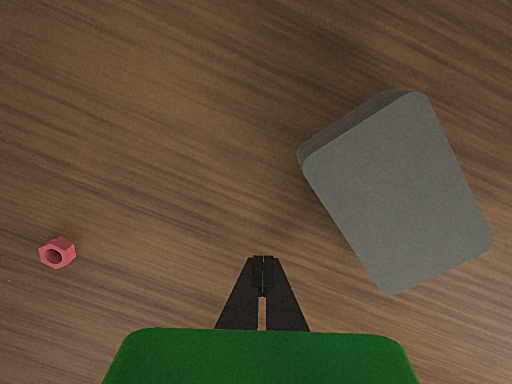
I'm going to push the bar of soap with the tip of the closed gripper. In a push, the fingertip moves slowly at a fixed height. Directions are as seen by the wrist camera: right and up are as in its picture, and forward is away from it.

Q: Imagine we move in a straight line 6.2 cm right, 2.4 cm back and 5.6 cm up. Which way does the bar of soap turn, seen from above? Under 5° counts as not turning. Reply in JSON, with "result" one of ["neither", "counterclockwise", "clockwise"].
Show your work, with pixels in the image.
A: The push goes from (263, 260) to (386, 160).
In the image, it goes mostly right.
The center of mass is at (389, 196). Projected to the push's height, it's at (385, 192).
The push's line passes above the center of mass.
Pushing right, above the center of mass, turns it clockwise.
Answer: {"result": "clockwise"}

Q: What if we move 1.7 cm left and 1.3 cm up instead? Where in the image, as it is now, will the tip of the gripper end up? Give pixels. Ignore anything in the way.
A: (234, 237)

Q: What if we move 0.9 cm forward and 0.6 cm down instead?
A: (262, 266)
